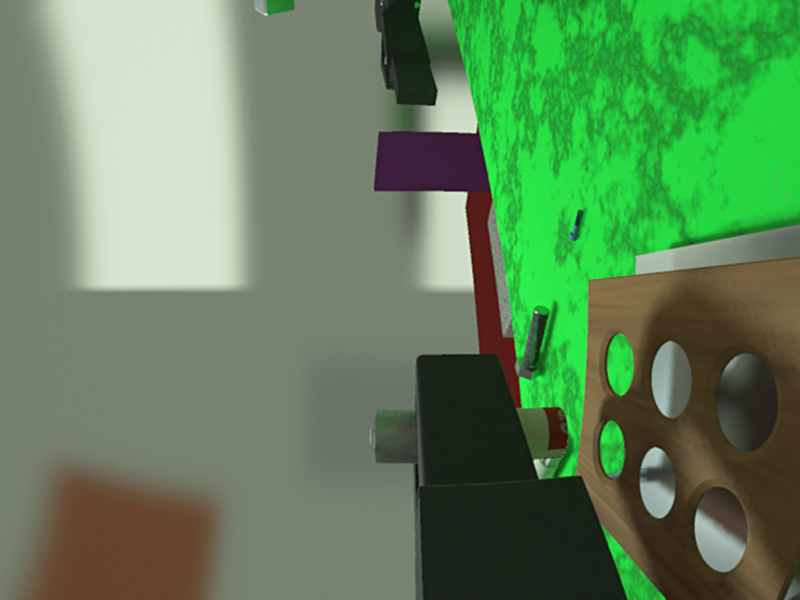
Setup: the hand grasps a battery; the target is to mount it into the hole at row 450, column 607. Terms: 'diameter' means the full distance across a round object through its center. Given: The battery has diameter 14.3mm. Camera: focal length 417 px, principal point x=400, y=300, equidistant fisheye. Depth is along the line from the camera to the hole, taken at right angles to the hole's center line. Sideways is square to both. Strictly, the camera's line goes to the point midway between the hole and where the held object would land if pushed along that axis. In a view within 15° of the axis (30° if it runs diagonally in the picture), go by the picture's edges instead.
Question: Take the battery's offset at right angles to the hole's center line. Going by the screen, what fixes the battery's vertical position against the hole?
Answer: Bring it lower
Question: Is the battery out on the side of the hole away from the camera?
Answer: Yes
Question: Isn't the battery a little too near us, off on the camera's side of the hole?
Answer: No
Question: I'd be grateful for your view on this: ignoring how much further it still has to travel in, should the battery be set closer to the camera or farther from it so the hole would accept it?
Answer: closer
